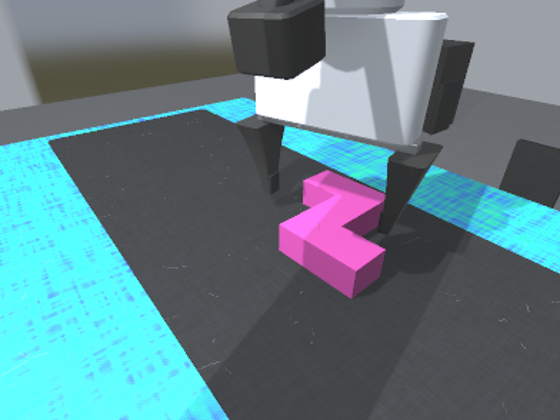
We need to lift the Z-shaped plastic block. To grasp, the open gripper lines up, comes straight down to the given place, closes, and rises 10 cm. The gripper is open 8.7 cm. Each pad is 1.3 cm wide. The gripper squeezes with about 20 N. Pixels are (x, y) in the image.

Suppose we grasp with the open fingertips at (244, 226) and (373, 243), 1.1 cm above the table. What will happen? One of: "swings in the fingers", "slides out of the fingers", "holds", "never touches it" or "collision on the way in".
holds
